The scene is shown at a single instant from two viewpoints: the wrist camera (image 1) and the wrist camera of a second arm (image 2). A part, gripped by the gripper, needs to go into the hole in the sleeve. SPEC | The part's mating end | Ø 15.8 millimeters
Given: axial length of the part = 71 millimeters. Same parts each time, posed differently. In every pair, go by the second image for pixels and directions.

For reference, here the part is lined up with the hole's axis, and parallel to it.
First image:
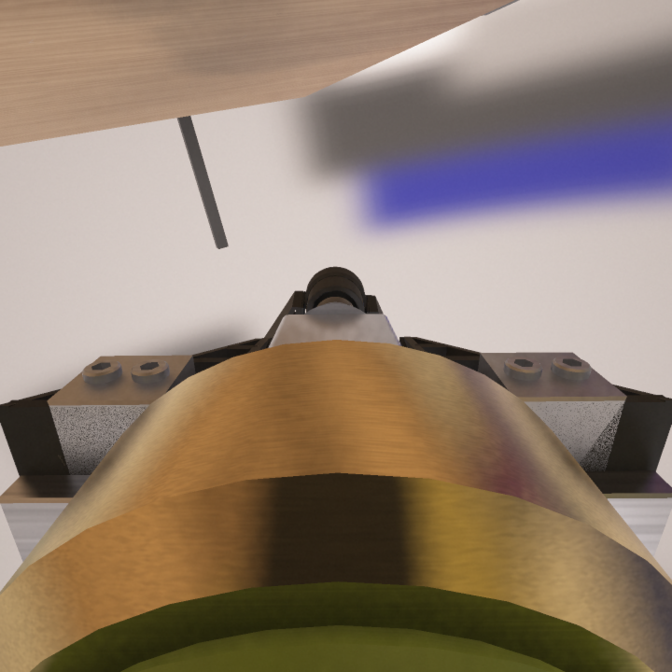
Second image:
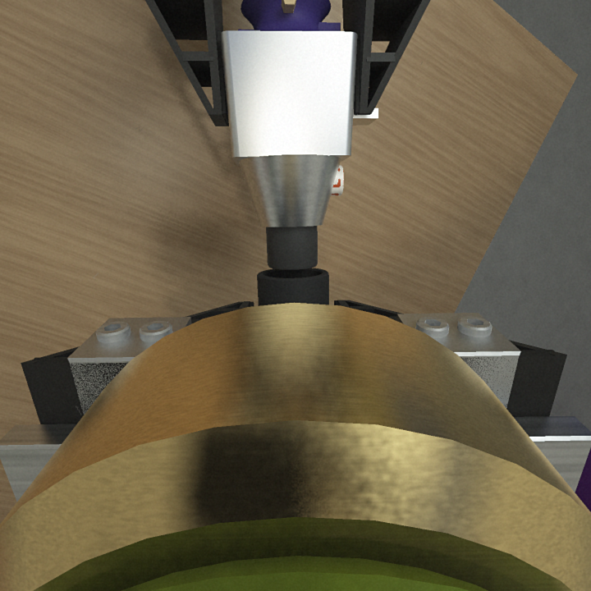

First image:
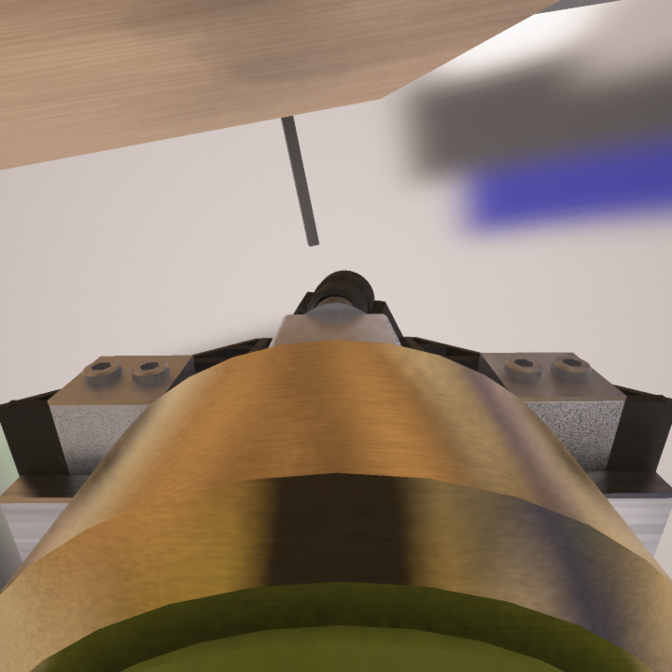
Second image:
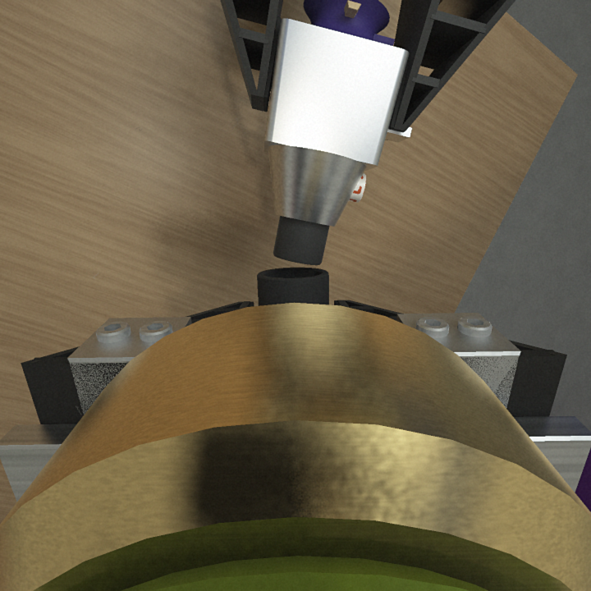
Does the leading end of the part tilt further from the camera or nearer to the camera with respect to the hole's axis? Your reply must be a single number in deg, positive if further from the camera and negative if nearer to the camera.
-1
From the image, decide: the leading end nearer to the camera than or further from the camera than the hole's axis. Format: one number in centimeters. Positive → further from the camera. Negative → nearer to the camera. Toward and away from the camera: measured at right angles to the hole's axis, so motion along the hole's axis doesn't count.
0.20
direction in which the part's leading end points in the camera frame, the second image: [-0.19, 0.96, 0.21]

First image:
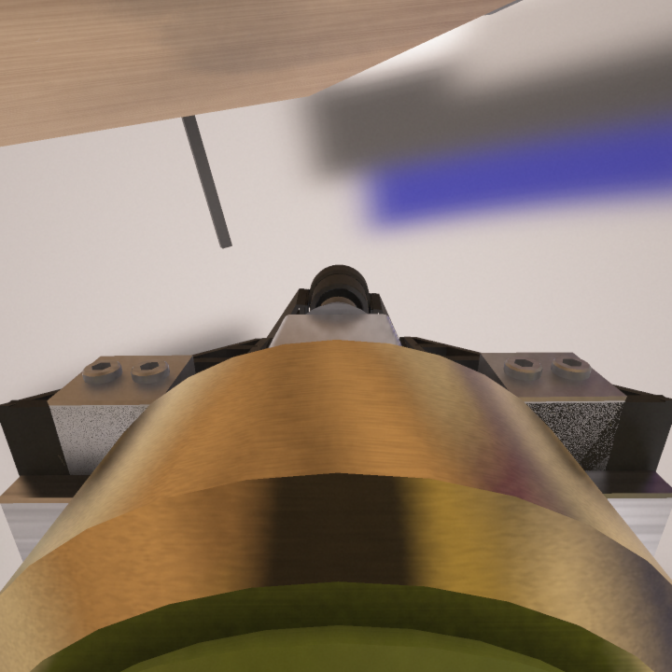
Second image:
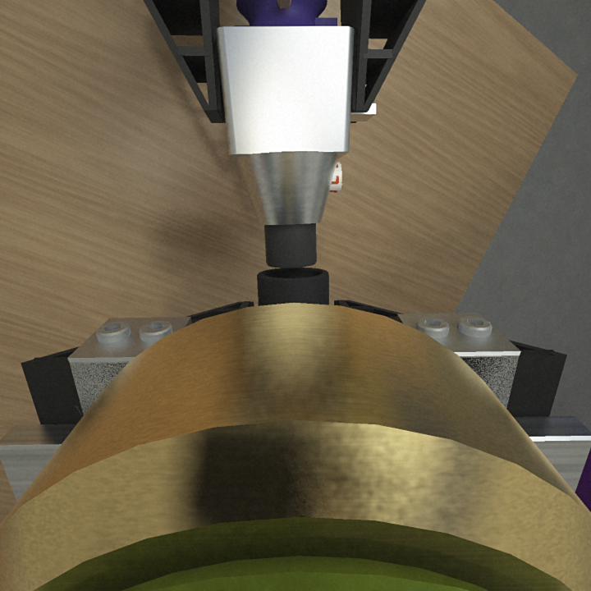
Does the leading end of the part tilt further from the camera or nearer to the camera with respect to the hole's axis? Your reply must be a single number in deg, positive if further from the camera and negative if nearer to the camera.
0
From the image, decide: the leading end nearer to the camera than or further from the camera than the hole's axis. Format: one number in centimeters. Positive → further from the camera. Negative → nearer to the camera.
-0.07
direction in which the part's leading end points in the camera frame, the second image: [0.03, 0.97, 0.23]

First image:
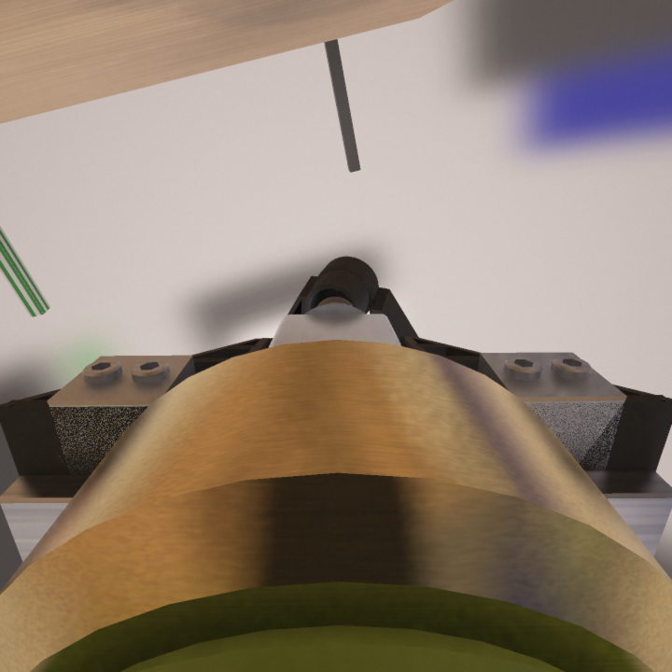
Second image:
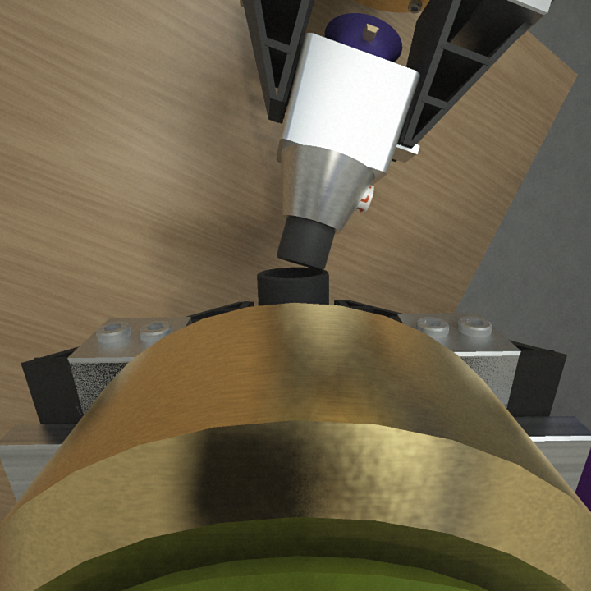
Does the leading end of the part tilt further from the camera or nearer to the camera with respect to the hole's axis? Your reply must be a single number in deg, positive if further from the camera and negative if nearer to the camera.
-11
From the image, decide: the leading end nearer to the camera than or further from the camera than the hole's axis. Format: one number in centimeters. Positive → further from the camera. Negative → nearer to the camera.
-0.03
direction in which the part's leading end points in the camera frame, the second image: [-0.27, 0.96, 0.03]
